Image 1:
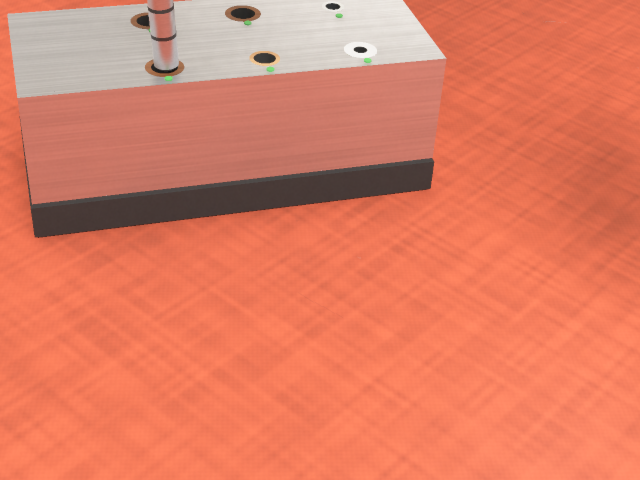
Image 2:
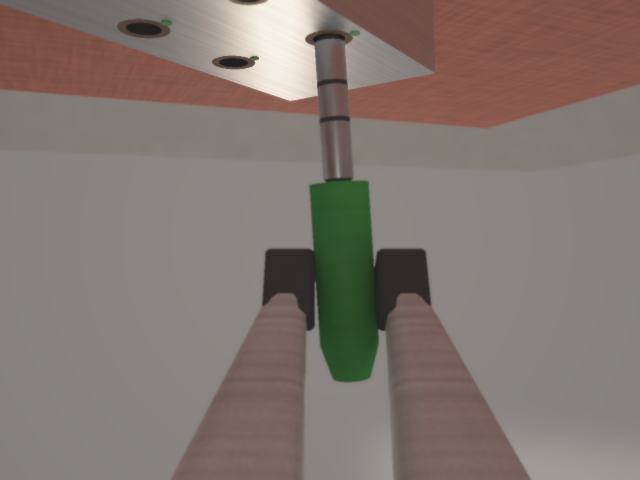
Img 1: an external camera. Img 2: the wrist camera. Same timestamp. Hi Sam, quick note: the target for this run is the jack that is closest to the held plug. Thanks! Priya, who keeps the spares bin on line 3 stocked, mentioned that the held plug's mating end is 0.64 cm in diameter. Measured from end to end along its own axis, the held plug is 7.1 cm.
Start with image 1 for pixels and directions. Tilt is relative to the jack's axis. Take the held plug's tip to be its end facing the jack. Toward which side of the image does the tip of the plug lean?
Right
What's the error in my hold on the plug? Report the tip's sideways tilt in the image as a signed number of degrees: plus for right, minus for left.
3°
